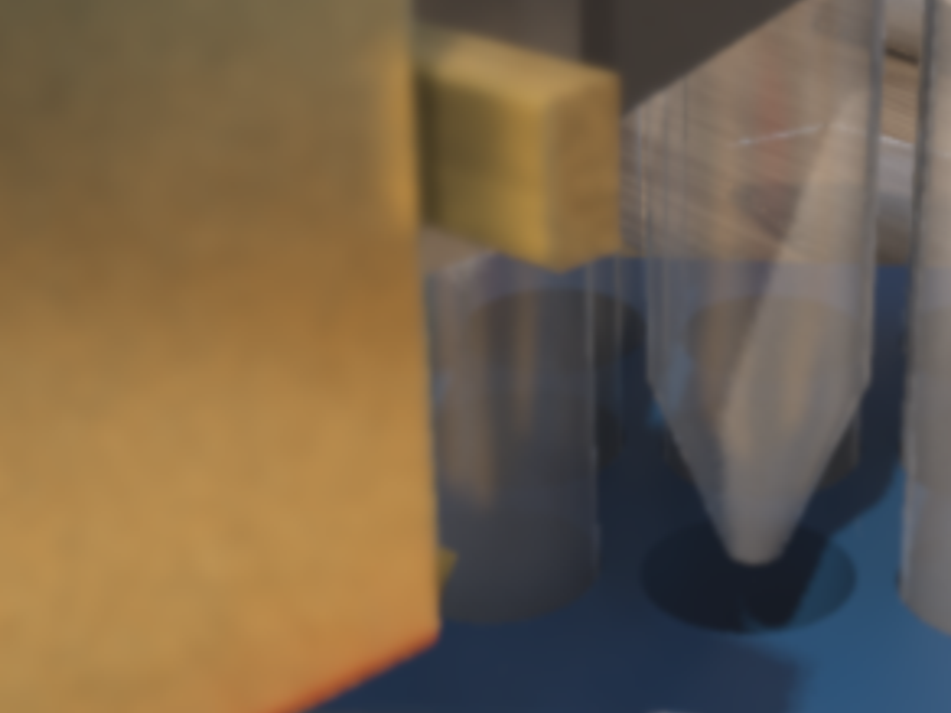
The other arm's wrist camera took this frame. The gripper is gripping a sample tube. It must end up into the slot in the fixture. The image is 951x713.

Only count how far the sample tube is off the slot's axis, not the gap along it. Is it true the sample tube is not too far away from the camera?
Yes
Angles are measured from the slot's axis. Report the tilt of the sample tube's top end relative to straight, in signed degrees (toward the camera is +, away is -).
-5°
